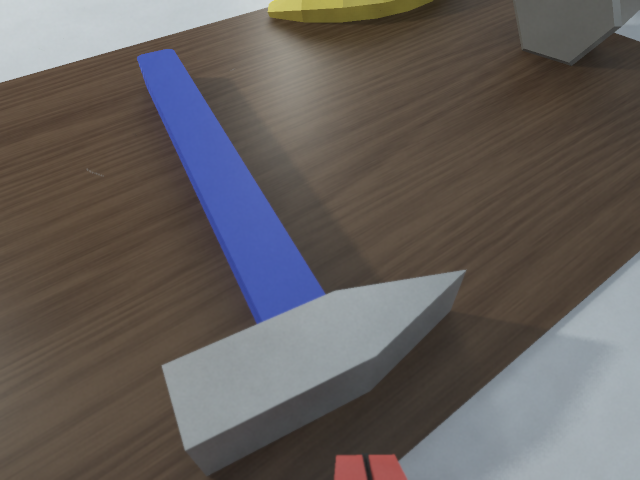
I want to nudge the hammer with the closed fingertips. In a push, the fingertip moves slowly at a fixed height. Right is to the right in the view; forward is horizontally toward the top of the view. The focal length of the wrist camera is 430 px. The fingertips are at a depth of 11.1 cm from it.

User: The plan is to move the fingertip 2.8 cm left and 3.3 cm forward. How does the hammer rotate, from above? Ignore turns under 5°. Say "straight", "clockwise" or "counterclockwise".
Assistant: clockwise
